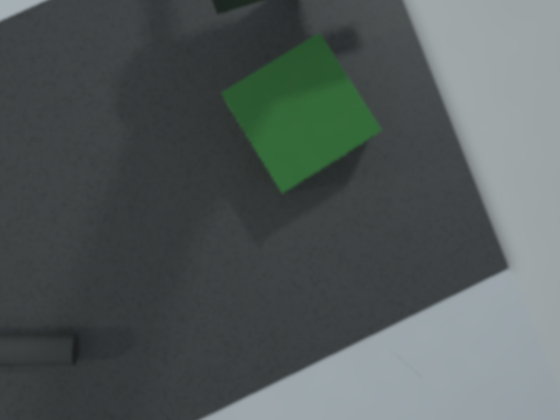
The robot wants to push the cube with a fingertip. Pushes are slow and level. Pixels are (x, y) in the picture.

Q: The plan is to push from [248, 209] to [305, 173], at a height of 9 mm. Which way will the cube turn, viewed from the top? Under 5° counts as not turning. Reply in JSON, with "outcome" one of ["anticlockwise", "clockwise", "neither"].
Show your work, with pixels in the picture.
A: In the picture, it goes mostly right.
The center of mass is at [300, 117]. Projected to the push's height, it's at [299, 121].
The push's line passes below the center of mass.
Pushing right, below the center of mass, turns it counterclockwise.
Answer: {"outcome": "anticlockwise"}
